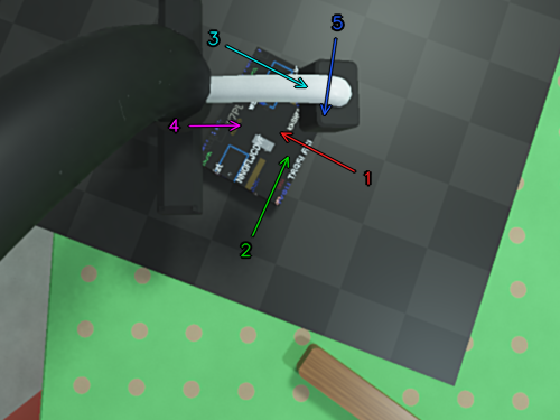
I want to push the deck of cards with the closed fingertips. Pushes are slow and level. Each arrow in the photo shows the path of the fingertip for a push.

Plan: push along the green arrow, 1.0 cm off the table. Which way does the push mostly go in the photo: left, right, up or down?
up

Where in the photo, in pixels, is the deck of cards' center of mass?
(267, 126)

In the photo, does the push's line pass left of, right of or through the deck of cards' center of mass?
Right of it

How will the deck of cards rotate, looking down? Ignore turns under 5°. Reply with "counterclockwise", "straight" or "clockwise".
counterclockwise
